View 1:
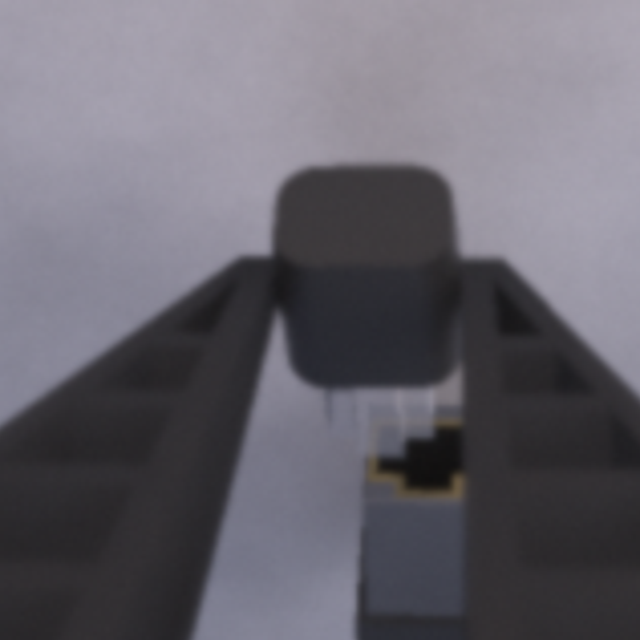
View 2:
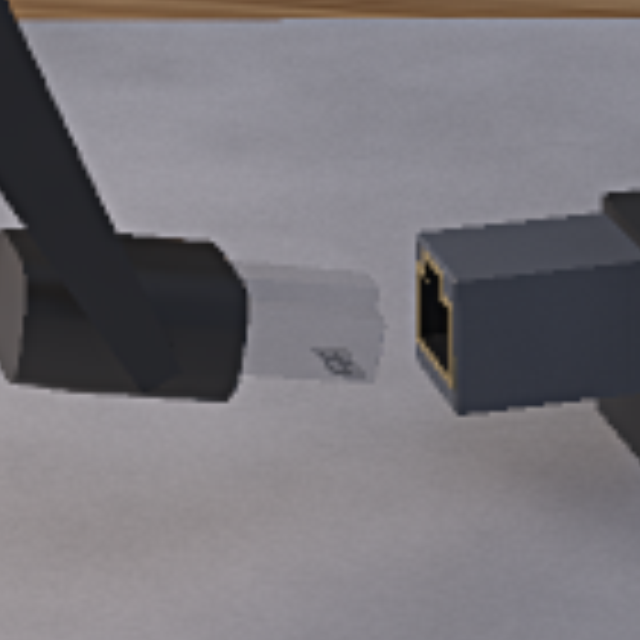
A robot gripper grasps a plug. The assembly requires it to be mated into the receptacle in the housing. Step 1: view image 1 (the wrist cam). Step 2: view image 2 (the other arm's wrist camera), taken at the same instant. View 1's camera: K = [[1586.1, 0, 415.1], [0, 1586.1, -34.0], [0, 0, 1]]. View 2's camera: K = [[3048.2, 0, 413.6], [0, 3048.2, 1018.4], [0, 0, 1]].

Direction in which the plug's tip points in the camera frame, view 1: [0.04, 0.71, 0.70]
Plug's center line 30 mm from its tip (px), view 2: (76, 310)
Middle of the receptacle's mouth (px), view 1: (429, 450)
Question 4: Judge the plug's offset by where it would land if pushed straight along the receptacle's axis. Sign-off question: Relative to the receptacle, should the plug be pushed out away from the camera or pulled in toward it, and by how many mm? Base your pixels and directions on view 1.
Out away from the camera, 1.7 mm
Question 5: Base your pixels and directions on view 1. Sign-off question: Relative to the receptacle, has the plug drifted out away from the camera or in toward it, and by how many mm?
In toward the camera, 1.7 mm
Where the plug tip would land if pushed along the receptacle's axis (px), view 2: (448, 323)
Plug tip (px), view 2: (365, 333)
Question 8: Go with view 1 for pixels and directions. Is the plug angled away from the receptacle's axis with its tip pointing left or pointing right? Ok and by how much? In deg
Right, 2°
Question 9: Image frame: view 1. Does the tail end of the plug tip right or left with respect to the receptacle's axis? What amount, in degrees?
Left, 2°
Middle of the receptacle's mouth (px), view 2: (434, 324)
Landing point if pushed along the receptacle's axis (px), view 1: (384, 463)
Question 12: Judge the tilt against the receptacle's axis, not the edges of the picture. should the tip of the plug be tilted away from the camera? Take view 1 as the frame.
no
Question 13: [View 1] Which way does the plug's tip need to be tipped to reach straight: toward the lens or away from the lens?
Toward the lens, by 11°.
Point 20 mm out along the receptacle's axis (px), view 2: (247, 346)
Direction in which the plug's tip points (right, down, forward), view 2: [0.94, 0.00, 0.34]
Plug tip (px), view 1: (382, 411)
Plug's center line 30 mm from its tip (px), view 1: (367, 256)
